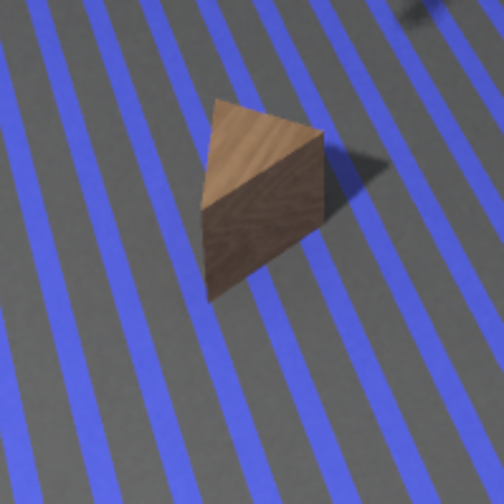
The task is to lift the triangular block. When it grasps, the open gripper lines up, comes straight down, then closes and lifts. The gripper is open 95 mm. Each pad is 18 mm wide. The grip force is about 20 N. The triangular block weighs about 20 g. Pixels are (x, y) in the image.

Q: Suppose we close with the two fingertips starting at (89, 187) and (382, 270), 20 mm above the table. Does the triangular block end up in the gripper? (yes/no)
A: yes
